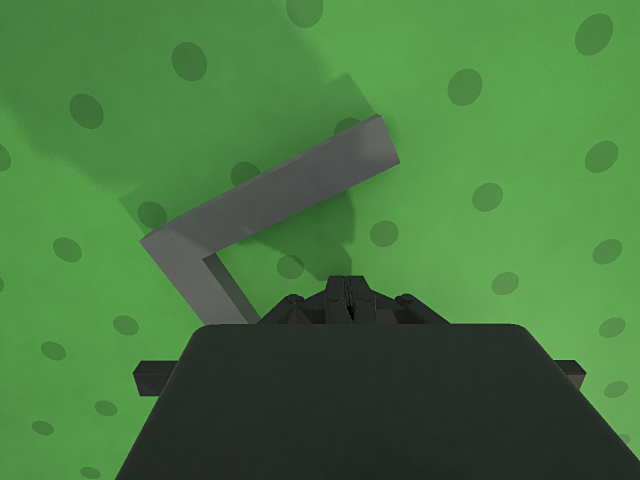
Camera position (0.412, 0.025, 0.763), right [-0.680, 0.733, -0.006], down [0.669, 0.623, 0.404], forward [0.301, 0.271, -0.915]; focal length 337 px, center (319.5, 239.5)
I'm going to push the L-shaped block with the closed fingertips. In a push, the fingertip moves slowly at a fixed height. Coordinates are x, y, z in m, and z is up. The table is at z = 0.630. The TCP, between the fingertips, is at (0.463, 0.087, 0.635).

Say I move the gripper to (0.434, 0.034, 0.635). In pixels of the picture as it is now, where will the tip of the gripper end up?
(299, 153)

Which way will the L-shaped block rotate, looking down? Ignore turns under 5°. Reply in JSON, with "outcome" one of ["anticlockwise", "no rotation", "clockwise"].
{"outcome": "anticlockwise"}

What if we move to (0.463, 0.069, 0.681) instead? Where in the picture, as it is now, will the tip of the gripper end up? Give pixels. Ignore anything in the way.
(314, 333)

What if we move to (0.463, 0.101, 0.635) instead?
(369, 305)
